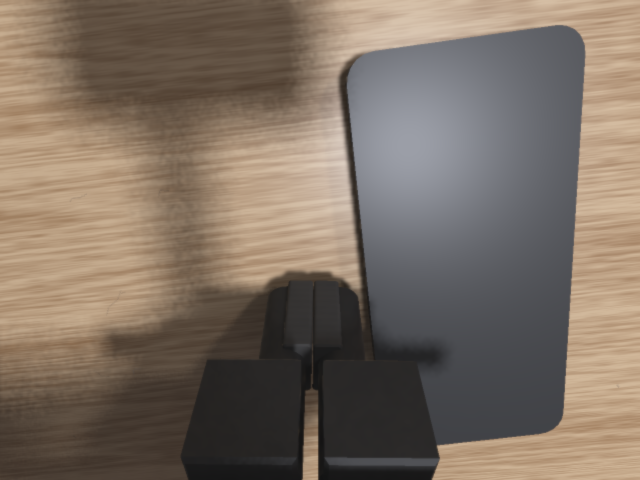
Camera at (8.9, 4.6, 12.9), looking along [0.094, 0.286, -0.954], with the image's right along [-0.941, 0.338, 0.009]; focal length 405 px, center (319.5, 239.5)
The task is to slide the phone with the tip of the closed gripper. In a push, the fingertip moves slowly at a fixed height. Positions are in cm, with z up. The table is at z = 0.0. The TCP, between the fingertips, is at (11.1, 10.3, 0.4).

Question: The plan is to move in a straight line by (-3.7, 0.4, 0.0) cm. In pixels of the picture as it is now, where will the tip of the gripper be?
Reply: (420, 277)

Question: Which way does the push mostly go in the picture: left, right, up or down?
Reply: right

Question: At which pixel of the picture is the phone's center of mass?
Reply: (464, 266)

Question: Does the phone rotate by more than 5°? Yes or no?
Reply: No
